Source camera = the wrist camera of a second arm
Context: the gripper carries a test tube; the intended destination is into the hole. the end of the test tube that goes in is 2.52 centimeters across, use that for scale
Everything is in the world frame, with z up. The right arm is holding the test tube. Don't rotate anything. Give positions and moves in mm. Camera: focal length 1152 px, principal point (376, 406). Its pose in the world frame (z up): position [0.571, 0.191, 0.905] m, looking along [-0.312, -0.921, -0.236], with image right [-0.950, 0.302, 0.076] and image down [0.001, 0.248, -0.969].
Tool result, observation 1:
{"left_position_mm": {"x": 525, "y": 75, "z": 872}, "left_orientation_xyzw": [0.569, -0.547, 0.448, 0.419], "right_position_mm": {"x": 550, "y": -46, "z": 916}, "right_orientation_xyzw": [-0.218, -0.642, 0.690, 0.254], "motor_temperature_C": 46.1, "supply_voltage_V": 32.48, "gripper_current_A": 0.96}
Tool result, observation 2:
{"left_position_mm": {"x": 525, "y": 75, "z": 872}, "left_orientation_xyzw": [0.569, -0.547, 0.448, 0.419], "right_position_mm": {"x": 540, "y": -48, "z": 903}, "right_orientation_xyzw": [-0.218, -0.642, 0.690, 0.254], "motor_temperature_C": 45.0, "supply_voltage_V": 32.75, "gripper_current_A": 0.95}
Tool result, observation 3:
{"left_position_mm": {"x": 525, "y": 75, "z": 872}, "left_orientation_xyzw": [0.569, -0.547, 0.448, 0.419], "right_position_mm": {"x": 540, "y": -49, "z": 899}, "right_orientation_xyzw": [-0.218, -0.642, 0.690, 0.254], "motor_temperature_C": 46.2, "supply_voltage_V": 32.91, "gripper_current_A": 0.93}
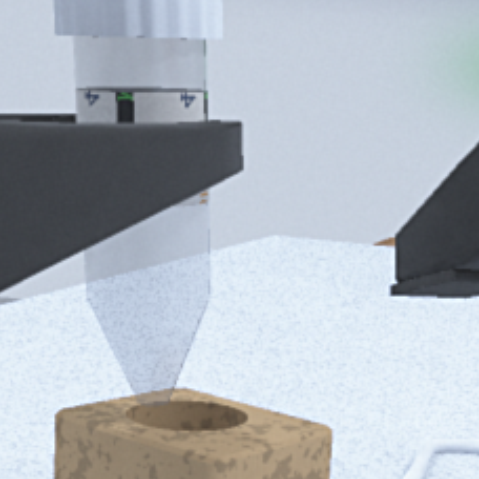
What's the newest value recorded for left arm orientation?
[0.569, -0.547, 0.448, 0.419]
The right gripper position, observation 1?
{"x": 550, "y": -46, "z": 916}
